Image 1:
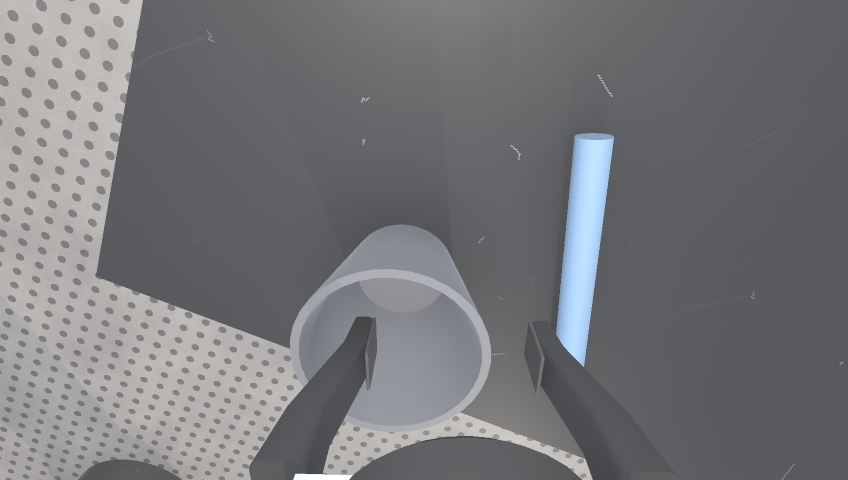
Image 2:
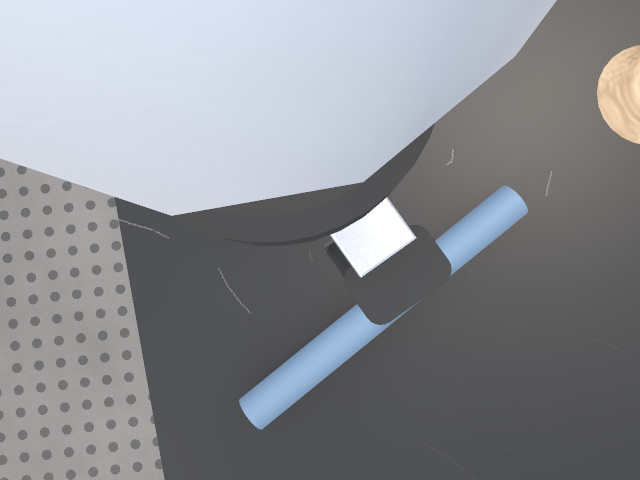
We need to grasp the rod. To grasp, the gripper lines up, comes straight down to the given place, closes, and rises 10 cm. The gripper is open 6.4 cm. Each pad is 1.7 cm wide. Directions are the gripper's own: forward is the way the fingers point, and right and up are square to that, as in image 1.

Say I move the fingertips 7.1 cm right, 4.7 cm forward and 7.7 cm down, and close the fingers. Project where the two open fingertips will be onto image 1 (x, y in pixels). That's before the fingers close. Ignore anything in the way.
(508, 394) and (615, 397)

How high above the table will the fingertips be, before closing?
0.8 cm

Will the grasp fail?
No
